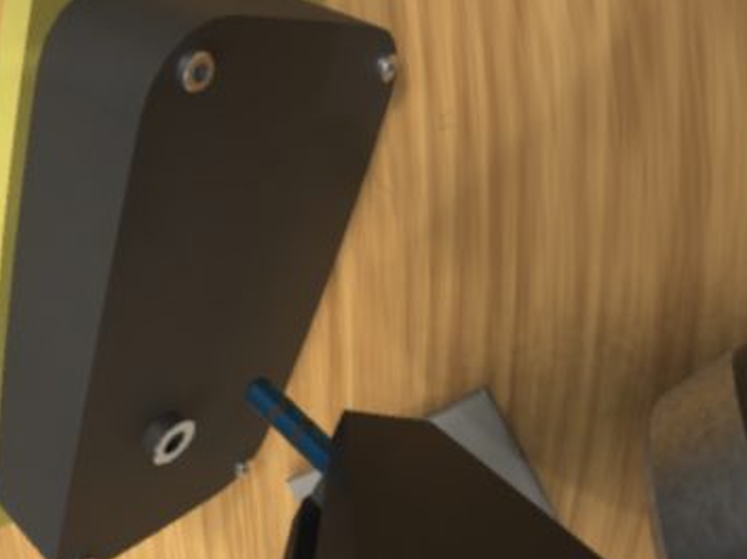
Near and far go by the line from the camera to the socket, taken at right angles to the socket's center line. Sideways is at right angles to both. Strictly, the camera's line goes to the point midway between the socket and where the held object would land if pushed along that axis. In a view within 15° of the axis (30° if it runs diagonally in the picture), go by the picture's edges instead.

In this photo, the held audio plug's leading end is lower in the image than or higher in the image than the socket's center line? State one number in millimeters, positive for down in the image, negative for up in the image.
-12

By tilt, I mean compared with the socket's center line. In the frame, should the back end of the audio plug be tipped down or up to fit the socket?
up

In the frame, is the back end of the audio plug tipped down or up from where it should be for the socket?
down

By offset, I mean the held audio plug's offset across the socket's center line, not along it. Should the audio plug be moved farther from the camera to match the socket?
Yes

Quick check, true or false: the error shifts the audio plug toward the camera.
True

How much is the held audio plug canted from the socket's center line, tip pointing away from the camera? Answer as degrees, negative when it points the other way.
+3.0

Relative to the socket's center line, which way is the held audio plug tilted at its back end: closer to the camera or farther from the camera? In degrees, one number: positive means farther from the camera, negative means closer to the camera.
-3.0
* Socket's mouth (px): [174, 442]
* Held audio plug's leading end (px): [254, 386]
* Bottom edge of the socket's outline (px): [164, 454]
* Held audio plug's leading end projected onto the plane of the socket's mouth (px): [190, 337]
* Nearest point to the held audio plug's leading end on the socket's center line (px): [227, 489]
